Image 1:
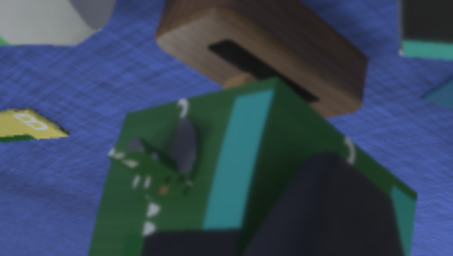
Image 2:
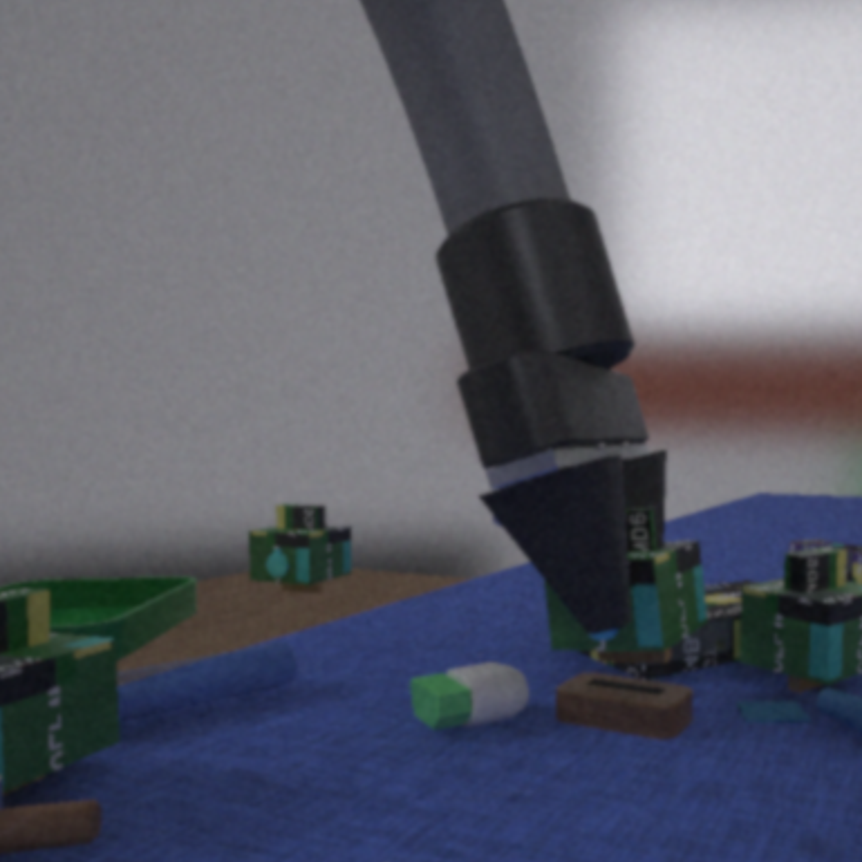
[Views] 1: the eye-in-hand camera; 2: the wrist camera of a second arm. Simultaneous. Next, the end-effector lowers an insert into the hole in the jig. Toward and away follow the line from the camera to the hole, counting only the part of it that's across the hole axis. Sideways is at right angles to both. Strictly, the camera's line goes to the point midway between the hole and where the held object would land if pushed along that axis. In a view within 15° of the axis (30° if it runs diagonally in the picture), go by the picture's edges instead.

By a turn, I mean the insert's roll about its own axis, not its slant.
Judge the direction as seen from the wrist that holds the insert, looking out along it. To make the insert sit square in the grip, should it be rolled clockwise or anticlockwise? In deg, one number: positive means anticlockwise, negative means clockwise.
13
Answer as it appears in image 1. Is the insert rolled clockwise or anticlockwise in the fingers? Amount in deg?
Clockwise, 13°
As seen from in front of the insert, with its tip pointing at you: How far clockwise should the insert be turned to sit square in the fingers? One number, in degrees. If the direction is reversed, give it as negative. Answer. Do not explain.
13
